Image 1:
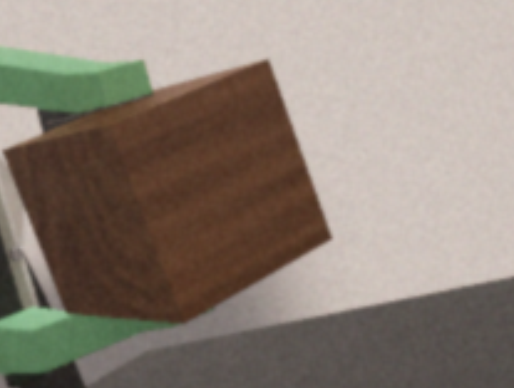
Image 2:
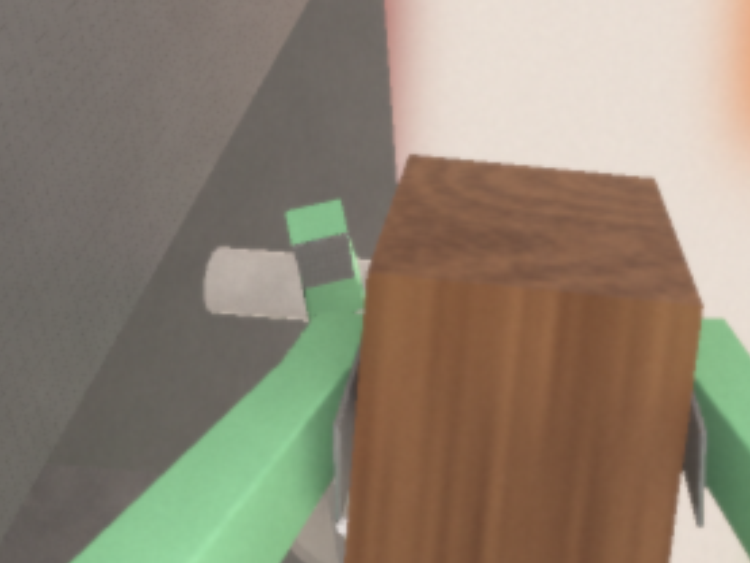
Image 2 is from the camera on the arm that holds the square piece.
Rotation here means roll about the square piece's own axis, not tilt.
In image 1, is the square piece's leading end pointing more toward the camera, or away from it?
Toward

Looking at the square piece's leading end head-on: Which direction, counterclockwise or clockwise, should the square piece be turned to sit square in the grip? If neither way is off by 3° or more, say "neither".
Clockwise

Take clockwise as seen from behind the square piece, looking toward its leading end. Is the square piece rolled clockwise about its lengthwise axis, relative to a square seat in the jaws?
Yes

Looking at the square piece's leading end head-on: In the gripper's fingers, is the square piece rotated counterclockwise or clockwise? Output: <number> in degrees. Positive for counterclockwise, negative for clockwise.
5.1
